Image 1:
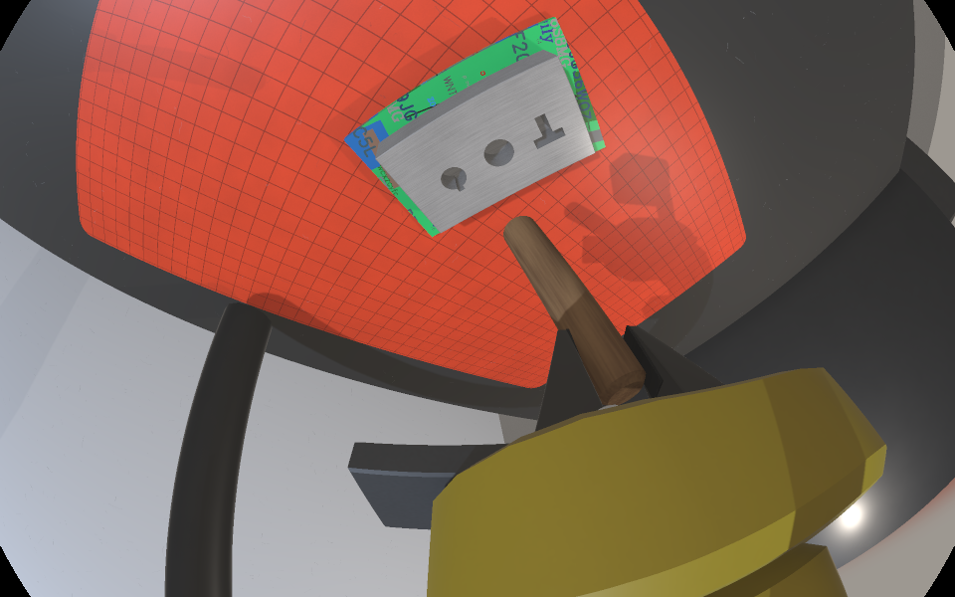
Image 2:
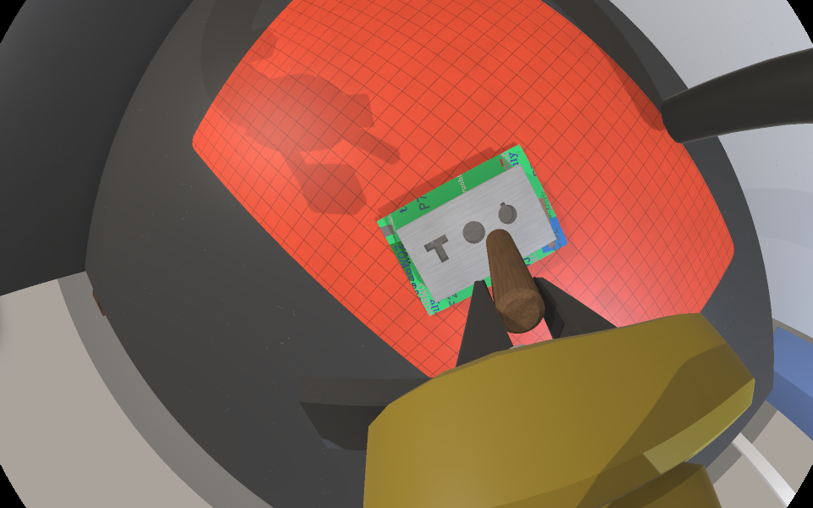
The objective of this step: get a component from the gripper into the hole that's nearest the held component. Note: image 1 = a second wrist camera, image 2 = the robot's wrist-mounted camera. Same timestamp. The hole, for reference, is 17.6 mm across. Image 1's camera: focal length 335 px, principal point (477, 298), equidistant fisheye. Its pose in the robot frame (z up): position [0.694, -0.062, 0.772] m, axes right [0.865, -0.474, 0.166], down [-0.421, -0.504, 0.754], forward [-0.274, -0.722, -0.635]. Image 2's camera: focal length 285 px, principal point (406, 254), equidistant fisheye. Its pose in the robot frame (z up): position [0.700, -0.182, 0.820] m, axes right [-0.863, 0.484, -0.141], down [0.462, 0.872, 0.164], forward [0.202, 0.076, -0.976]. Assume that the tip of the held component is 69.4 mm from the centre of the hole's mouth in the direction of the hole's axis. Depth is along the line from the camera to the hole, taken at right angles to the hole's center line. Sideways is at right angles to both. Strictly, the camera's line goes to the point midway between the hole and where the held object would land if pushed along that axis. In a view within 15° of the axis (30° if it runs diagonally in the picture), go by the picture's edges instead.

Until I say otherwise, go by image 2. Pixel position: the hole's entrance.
(474, 232)

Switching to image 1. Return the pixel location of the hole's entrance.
(499, 153)

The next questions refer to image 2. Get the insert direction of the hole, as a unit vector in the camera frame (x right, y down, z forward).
[0.14, -0.16, 0.98]

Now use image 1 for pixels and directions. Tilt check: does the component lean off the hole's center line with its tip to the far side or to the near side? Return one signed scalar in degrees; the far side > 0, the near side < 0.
5

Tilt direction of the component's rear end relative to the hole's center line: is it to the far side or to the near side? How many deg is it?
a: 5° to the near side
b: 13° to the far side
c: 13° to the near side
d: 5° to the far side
a

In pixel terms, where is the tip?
(518, 229)

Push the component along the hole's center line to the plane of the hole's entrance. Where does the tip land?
(486, 156)

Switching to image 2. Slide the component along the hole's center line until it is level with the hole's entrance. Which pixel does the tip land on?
(483, 230)

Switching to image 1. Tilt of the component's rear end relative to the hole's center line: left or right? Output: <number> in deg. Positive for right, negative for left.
8

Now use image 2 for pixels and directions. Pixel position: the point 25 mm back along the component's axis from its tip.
(503, 255)

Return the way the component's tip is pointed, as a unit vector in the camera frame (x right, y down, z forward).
[0.23, -0.29, 0.93]

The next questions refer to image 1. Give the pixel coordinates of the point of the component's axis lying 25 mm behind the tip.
(543, 263)

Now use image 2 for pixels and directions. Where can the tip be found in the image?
(499, 241)

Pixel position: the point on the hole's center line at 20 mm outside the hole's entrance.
(476, 234)

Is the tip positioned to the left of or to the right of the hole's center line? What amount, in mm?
7.1 mm right

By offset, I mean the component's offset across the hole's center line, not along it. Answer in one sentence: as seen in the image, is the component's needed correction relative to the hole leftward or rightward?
Its needed correction is leftward.

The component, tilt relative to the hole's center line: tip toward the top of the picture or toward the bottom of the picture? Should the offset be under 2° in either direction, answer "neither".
Up

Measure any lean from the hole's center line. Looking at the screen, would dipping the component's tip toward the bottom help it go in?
Yes
